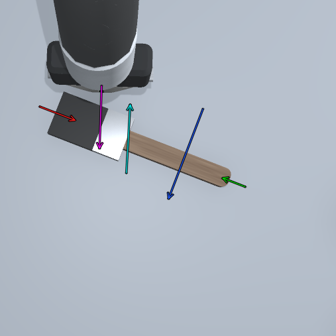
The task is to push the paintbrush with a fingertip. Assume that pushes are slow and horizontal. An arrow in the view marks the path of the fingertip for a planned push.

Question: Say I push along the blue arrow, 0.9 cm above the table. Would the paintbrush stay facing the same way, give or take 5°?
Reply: No.
